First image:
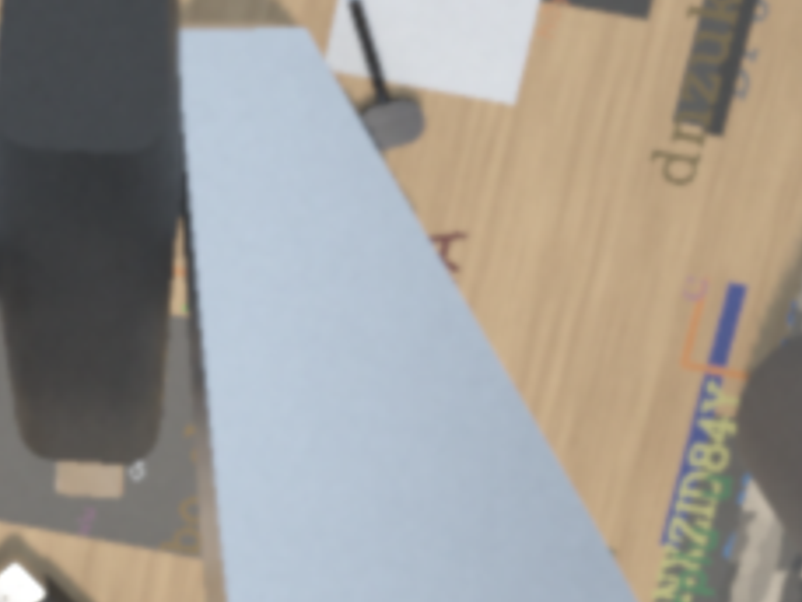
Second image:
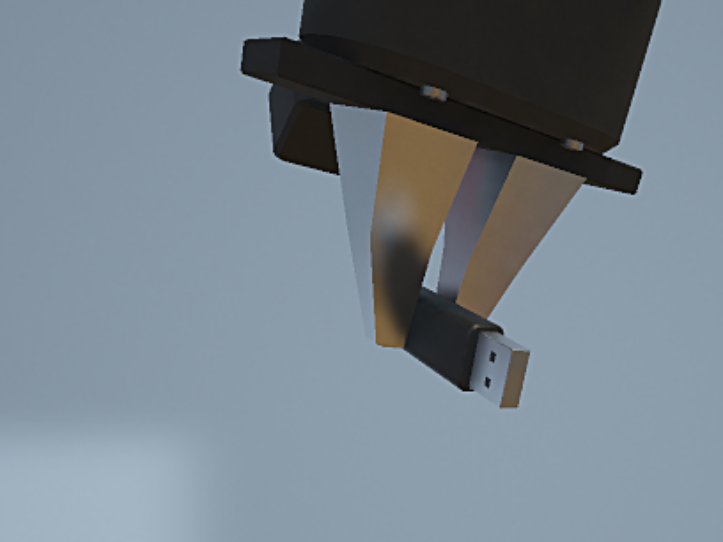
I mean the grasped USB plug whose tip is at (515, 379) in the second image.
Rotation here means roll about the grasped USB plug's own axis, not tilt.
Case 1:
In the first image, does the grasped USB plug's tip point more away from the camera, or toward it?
away
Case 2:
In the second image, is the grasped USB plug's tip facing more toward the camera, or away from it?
toward
